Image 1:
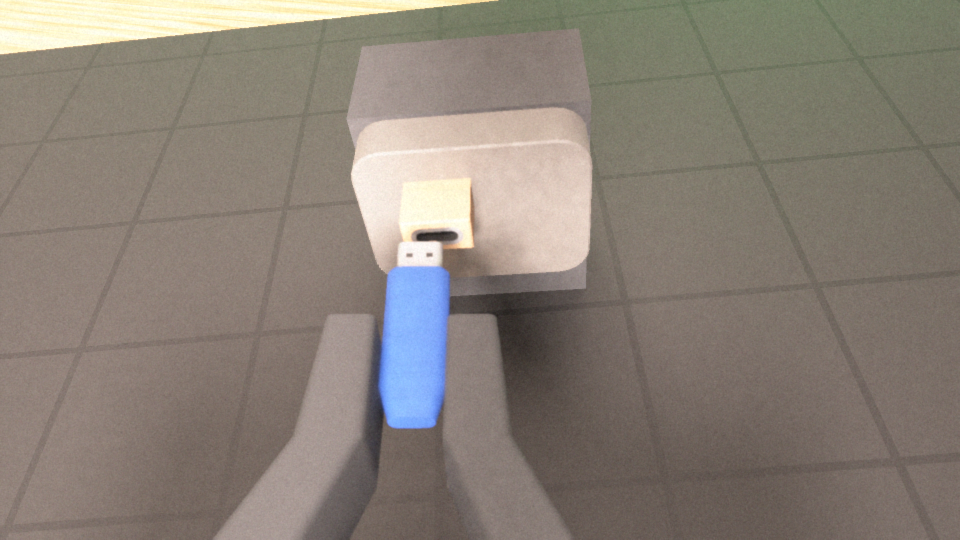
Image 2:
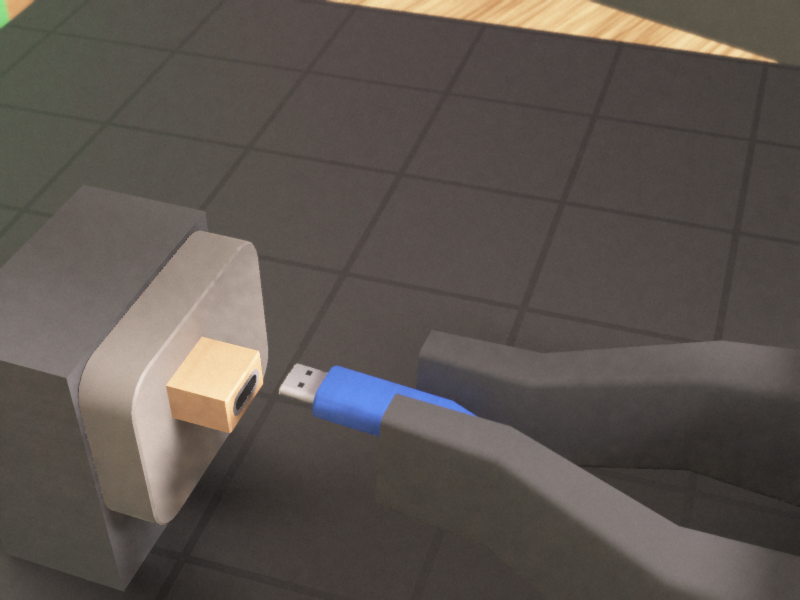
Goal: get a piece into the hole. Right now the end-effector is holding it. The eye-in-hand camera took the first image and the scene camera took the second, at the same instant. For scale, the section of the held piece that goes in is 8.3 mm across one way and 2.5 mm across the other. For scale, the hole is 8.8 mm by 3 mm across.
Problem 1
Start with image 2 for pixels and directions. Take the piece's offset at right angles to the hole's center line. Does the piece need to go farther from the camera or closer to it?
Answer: Farther from the camera, by 7.0 mm.
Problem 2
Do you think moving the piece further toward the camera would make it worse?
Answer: Yes
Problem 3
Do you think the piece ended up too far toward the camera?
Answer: Yes
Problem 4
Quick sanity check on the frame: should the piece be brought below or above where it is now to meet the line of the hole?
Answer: Below
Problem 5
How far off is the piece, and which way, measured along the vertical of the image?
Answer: 4.3 mm toward the top
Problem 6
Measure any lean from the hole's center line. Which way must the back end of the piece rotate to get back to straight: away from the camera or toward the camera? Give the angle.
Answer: Toward the camera, 4°
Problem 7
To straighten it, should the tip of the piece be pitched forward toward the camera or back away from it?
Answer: The tip should be pitched back away from the camera.
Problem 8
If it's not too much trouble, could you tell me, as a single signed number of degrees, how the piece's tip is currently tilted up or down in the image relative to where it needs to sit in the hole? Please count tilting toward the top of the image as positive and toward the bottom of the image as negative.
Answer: +3°
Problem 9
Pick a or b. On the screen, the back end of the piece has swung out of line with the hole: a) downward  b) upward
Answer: a
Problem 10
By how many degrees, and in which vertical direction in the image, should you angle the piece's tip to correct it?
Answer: 3° down
